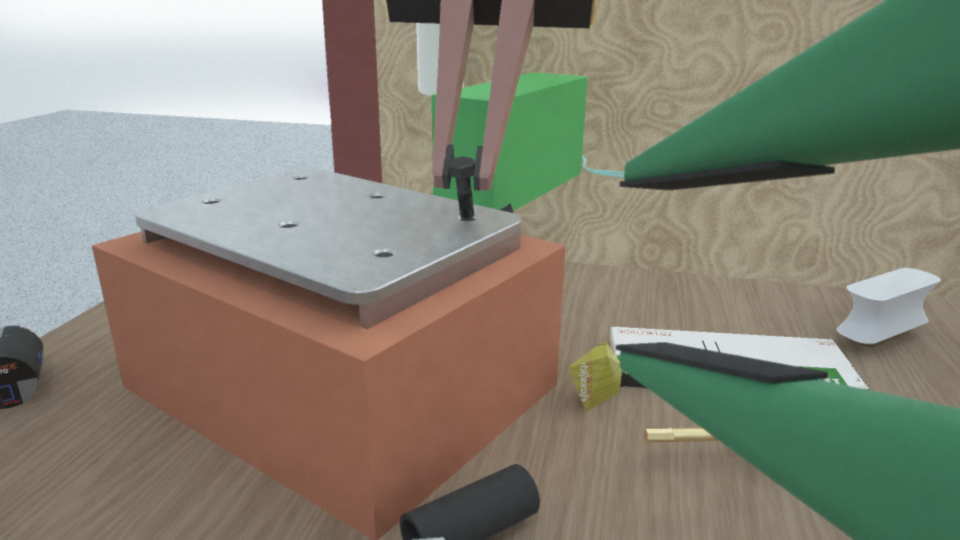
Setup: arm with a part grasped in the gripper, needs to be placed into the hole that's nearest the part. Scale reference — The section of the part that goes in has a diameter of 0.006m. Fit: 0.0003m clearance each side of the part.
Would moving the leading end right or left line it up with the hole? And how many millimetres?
0.2 mm right
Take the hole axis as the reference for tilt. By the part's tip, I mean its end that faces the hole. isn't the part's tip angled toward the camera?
no
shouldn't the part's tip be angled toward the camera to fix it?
yes
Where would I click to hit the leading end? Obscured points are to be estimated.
[467, 215]
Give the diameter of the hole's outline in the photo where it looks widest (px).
16
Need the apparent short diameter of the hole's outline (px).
5
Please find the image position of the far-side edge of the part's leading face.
[467, 212]
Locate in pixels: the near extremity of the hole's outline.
[467, 220]
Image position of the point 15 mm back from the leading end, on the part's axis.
[463, 182]
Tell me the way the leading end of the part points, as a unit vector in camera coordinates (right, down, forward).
[0.09, 0.82, 0.57]
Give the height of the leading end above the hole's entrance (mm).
1.5
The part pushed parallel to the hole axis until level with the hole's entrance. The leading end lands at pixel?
[467, 219]
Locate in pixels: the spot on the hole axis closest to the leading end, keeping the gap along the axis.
[467, 214]
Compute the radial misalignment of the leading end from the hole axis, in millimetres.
1.9
